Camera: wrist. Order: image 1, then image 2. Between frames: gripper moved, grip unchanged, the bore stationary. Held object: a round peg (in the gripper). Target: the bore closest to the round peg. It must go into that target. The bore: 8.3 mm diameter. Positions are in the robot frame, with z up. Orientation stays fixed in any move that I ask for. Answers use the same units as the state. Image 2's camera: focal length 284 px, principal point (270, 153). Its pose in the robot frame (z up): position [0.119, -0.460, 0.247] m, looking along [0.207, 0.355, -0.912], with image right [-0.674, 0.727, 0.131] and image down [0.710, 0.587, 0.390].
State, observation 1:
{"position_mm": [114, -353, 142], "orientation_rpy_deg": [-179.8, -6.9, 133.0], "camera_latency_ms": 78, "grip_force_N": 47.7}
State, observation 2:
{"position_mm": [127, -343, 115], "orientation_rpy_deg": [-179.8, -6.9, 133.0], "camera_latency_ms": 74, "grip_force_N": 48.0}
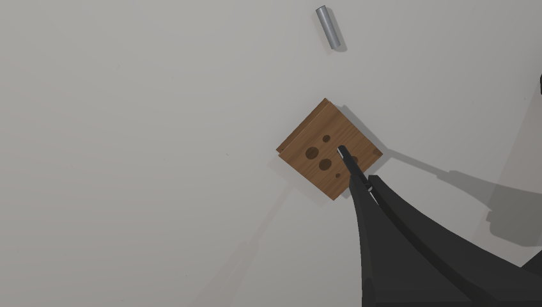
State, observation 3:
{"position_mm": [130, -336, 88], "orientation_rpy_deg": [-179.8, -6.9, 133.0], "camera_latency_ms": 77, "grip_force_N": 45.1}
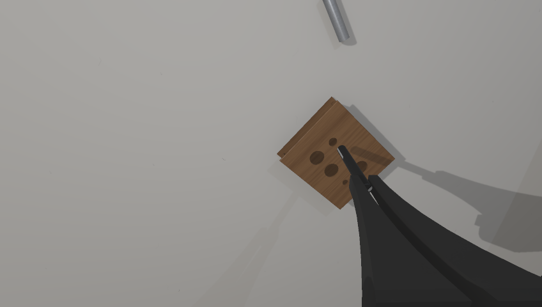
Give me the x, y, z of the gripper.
[130, -336, 88]
